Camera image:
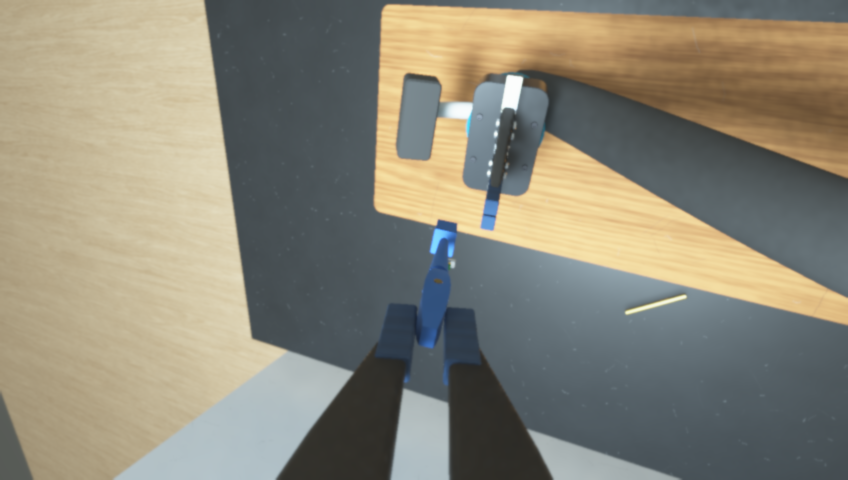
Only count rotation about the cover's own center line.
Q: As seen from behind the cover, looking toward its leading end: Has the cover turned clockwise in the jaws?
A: Yes
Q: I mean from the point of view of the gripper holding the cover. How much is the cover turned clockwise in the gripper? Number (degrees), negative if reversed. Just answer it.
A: 8
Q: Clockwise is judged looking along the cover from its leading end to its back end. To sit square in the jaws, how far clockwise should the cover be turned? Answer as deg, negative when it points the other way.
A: 8
